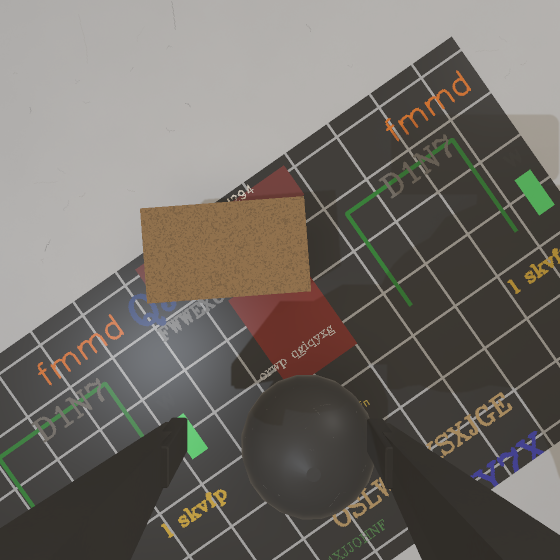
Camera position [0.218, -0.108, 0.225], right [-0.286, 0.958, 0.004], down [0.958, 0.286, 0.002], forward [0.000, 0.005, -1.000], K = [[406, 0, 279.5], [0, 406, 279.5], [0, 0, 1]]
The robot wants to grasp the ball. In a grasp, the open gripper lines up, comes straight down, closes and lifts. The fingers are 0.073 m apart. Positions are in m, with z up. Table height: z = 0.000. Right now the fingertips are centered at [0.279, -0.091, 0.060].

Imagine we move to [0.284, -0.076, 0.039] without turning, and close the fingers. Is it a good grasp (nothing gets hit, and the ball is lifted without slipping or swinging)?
Yes

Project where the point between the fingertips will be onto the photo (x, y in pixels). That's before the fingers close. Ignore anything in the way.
[303, 437]
